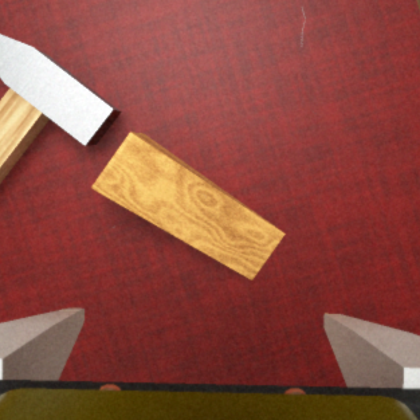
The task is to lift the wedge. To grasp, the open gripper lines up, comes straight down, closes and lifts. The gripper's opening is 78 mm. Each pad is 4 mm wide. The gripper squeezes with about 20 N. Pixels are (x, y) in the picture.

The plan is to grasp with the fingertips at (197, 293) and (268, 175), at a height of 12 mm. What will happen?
It's held firmly, and lifts cleanly.
